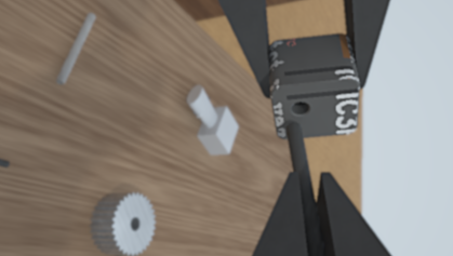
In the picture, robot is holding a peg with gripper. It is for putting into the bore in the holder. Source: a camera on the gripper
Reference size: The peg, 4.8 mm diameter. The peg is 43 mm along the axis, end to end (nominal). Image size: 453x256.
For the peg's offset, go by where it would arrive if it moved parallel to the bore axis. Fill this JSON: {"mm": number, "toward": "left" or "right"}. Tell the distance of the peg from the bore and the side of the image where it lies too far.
{"mm": 2.5, "toward": "left"}

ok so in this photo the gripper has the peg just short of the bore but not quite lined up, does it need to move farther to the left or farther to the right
farther to the right

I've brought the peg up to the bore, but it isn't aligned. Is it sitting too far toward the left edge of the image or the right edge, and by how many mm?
The left edge, 2.5 mm

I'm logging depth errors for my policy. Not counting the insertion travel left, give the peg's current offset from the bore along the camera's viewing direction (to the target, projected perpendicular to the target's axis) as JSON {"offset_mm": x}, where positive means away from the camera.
{"offset_mm": 5.4}

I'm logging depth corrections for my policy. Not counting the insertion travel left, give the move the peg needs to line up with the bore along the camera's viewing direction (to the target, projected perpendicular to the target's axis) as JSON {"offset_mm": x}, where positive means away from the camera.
{"offset_mm": -5.4}

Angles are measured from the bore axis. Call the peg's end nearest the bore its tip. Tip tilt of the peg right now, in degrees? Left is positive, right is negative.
+5°

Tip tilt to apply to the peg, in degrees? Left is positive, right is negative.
-5°

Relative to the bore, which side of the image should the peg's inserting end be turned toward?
Right

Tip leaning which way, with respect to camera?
Toward the camera.
